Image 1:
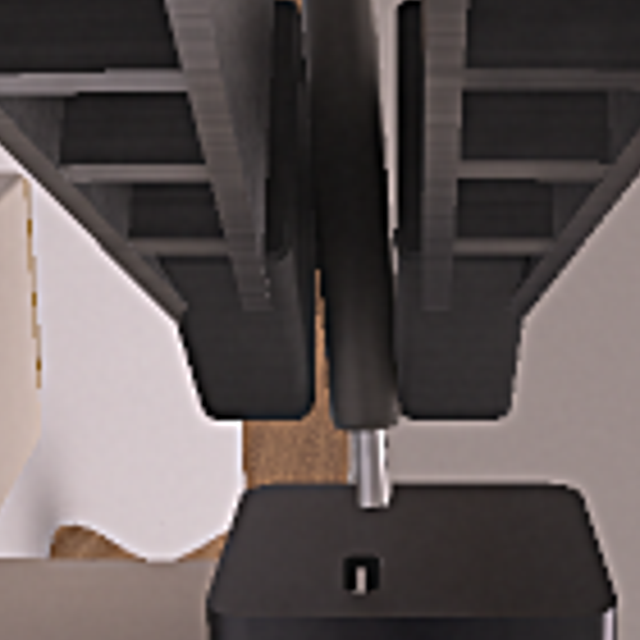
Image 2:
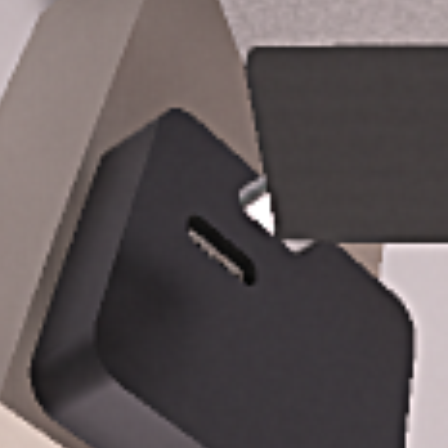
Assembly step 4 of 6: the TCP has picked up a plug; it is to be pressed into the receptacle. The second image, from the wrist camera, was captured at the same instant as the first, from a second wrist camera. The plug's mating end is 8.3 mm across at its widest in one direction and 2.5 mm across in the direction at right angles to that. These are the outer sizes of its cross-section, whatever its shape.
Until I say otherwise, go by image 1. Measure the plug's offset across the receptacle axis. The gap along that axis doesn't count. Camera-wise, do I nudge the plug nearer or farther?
farther
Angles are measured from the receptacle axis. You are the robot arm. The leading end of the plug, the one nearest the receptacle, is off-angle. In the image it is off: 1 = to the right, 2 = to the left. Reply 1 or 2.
1
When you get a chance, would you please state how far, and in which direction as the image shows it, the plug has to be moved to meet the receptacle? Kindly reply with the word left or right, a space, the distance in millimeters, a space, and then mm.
left 1 mm
